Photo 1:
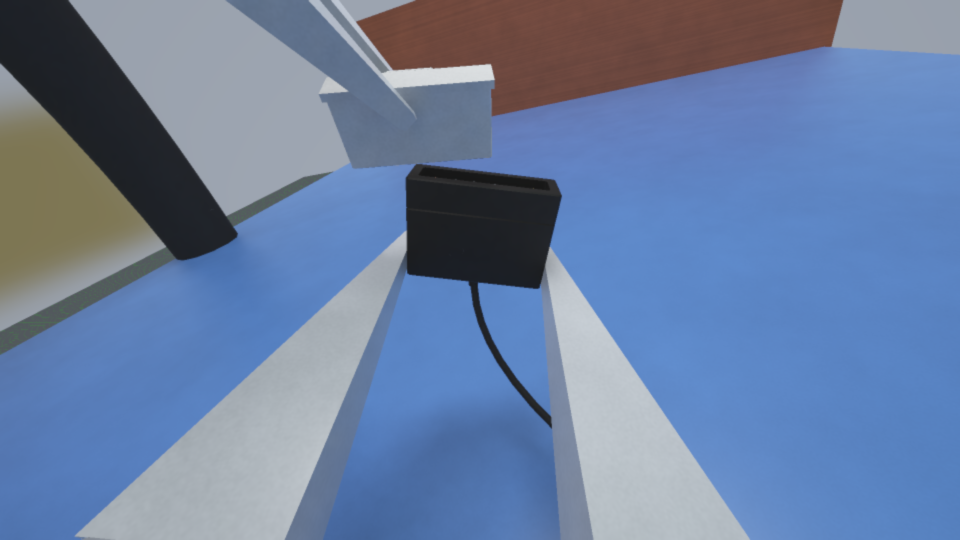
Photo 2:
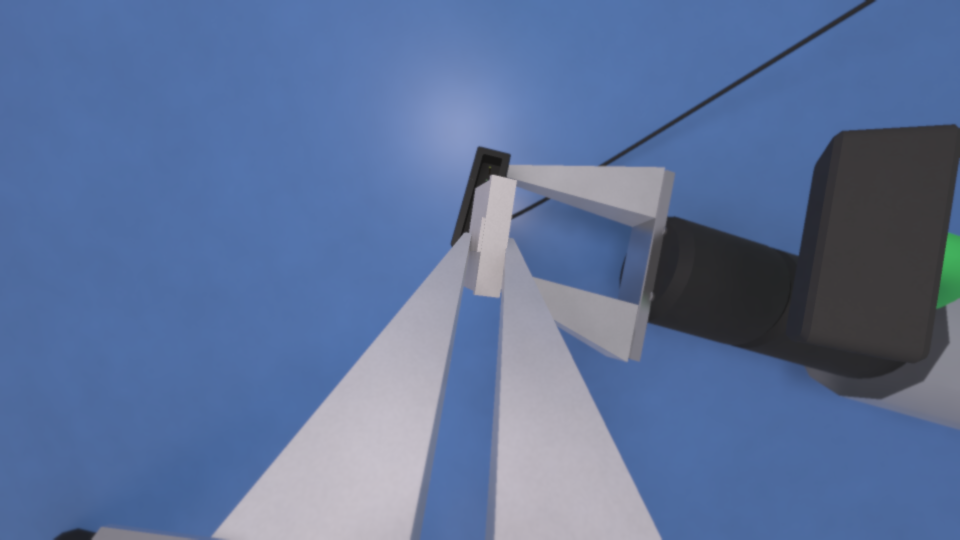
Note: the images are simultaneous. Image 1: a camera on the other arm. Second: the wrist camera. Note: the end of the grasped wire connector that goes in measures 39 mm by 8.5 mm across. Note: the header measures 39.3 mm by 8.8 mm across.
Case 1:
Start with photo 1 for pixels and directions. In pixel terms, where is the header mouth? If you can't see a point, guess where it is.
(485, 178)
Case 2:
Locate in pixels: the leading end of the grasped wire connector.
(423, 155)
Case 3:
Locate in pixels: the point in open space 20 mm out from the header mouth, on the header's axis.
(493, 106)
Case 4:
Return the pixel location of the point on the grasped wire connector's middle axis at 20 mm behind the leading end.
(408, 81)
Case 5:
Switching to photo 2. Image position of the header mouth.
(481, 198)
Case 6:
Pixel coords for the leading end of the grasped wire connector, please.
(478, 238)
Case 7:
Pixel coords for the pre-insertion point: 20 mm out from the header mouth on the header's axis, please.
(481, 179)
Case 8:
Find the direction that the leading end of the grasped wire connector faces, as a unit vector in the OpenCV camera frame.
[-0.29, -0.07, 0.96]
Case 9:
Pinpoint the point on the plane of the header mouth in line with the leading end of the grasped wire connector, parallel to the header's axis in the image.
(478, 241)
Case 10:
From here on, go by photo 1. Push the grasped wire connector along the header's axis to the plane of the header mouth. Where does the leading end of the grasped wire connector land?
(422, 175)
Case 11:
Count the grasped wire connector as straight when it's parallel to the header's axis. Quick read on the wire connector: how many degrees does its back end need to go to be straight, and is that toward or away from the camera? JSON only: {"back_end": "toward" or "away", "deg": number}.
{"back_end": "away", "deg": 18}
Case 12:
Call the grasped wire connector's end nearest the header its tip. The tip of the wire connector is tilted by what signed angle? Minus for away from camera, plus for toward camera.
-18°
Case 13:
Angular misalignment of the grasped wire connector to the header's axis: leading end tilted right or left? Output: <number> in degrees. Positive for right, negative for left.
9
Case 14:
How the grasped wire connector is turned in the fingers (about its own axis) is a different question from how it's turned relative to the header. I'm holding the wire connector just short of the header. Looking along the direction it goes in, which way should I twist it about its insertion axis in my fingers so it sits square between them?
Counterclockwise
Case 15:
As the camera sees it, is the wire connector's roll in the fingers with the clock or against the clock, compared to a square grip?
with the clock
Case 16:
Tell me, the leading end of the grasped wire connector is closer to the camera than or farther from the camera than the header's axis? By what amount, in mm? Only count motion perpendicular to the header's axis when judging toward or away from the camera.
closer, 2.0 mm
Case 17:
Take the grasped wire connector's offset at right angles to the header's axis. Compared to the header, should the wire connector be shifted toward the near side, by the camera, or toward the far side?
Toward the far side, 2.0 mm.
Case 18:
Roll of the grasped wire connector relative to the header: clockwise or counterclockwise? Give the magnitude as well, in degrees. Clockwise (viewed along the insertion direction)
counterclockwise, 8°
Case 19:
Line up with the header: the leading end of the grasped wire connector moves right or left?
right
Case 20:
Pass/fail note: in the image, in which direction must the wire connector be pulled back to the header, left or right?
Right
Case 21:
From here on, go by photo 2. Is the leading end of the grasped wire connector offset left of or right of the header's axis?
left
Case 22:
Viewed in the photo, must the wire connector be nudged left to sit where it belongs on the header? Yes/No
No
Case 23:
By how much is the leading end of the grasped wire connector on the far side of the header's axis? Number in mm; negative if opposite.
-18.7
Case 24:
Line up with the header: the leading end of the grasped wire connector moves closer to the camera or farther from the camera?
farther
